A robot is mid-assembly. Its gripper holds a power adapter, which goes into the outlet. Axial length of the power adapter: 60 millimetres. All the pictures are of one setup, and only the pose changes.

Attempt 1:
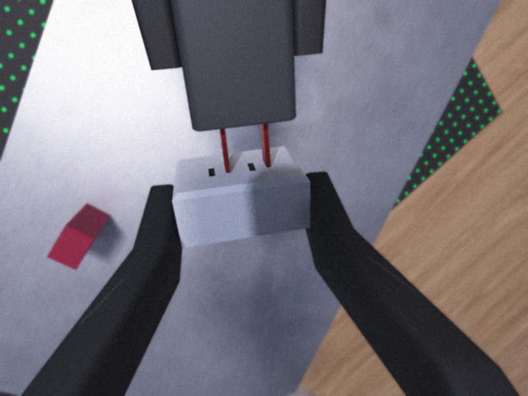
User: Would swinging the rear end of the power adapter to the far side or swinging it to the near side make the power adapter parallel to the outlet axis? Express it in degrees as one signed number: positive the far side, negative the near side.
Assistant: 0

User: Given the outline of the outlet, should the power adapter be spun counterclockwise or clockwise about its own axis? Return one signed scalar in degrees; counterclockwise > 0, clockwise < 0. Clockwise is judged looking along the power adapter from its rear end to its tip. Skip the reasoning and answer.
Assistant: 0

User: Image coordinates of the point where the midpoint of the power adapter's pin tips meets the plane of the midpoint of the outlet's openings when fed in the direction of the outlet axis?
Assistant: (247, 167)

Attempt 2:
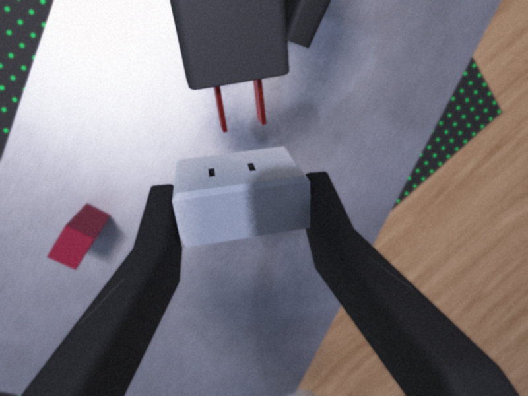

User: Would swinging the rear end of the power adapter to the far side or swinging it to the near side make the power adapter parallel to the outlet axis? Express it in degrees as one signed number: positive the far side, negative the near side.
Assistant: 3

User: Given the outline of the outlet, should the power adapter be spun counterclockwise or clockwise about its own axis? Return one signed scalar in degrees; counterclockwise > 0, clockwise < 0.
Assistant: -4

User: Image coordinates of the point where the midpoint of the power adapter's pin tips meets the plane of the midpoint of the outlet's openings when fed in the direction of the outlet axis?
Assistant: (246, 157)

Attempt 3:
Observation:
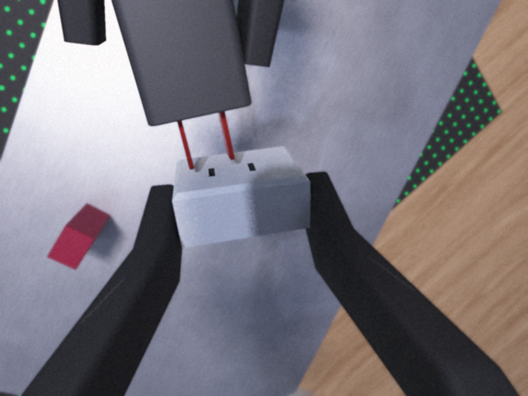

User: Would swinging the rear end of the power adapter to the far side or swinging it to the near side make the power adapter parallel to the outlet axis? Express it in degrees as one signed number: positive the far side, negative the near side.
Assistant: -5

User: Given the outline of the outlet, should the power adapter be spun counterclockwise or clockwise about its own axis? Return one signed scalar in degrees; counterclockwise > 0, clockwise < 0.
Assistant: -4

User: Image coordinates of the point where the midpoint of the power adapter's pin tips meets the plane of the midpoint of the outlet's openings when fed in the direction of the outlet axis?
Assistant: (212, 171)

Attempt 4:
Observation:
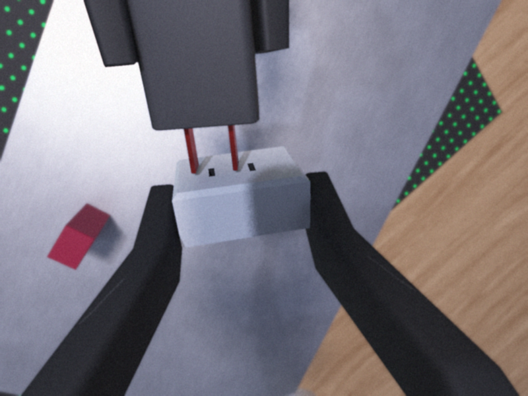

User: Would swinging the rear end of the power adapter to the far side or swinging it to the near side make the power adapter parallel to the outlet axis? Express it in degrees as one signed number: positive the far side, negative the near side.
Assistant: 0

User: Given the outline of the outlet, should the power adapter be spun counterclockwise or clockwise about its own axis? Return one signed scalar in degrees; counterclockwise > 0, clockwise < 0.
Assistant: 9

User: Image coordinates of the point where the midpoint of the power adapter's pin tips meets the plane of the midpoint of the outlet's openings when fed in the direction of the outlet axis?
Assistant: (216, 173)

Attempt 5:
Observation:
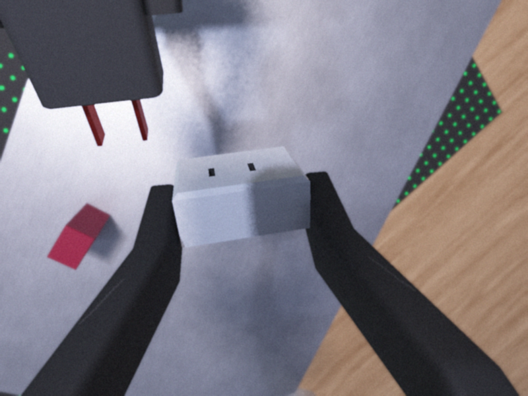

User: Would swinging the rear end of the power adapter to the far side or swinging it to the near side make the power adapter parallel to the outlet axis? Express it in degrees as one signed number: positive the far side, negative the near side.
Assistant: 15

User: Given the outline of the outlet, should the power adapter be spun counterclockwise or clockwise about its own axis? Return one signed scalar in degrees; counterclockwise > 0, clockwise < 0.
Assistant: 0

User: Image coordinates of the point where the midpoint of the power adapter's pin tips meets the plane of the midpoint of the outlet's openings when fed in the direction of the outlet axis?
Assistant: (134, 180)

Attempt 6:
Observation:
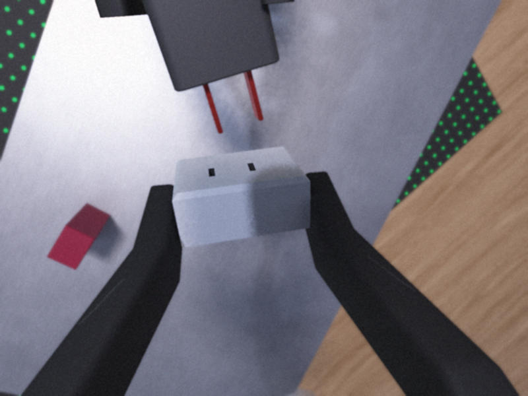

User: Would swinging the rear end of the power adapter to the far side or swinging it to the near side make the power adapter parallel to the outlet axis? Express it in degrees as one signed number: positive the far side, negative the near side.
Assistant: 1

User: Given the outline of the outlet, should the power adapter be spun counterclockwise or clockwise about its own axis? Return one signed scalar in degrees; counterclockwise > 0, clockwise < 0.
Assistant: -3

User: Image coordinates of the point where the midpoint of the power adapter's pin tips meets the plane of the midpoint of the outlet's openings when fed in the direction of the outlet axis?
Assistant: (244, 165)

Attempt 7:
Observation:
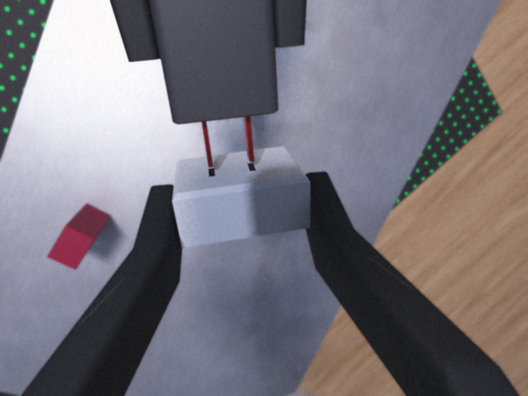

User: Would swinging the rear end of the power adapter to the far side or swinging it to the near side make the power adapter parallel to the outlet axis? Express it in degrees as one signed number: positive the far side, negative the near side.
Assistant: 0

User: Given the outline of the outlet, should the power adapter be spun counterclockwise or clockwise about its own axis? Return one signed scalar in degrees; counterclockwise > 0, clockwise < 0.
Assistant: 0

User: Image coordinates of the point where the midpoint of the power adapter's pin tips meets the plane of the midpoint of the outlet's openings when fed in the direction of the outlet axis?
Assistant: (231, 169)

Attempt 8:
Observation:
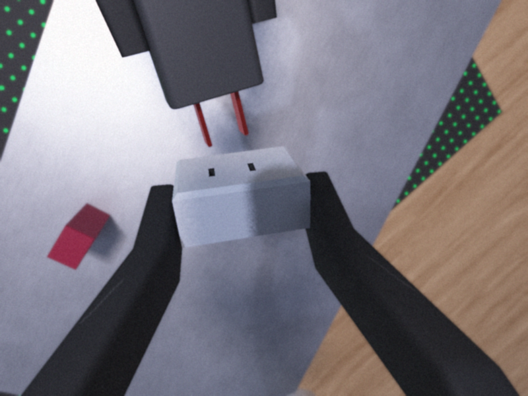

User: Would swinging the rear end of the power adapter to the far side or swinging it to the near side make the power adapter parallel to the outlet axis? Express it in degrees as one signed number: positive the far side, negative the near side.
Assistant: 0

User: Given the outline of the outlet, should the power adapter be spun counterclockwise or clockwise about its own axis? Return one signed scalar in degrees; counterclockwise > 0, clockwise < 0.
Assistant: -10

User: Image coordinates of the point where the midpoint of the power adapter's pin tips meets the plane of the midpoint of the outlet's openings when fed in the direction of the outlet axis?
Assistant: (228, 157)
